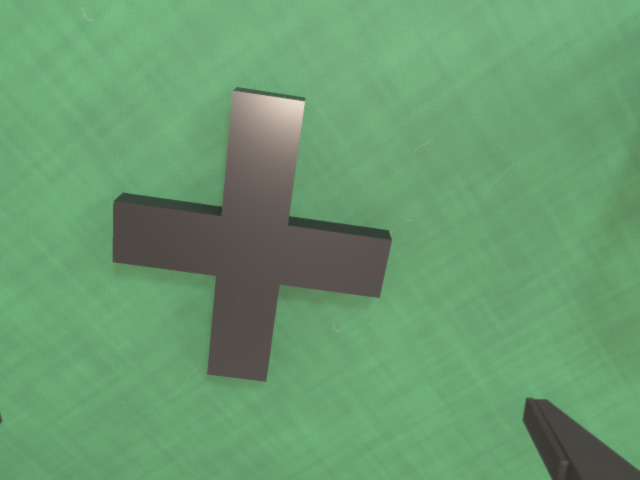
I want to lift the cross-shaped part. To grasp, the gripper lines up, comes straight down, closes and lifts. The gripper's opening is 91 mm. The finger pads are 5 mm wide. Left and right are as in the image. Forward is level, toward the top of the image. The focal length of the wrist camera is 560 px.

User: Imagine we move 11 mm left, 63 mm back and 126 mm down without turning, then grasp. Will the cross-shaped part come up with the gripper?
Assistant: Yes.

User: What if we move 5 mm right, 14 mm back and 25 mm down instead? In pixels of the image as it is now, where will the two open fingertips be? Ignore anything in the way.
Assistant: [94, 386] and [498, 386]

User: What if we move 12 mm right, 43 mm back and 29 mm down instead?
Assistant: [147, 473] and [510, 473]

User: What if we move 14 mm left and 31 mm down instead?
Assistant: [8, 320] and [413, 320]

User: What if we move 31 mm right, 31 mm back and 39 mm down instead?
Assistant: [226, 408] and [578, 407]

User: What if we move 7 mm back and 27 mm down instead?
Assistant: [73, 355] and [480, 354]

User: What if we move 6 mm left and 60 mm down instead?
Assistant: [94, 266] and [427, 266]
